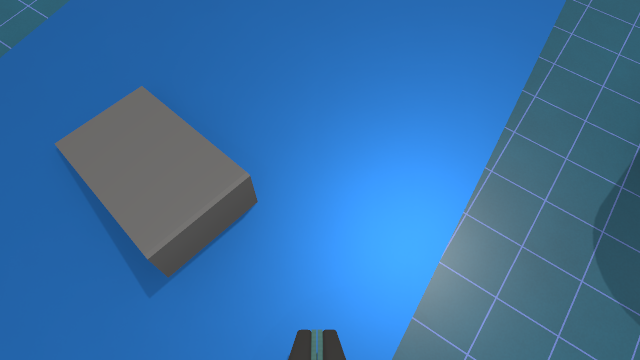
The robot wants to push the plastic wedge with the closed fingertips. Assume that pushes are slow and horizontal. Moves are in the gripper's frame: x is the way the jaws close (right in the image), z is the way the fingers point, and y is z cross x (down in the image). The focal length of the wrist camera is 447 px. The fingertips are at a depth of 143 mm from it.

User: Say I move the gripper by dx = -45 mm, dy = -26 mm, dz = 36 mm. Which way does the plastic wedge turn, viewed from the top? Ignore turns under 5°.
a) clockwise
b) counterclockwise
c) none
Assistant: c

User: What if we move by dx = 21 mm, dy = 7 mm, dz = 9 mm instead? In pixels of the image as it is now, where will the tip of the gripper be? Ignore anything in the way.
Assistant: (378, 332)
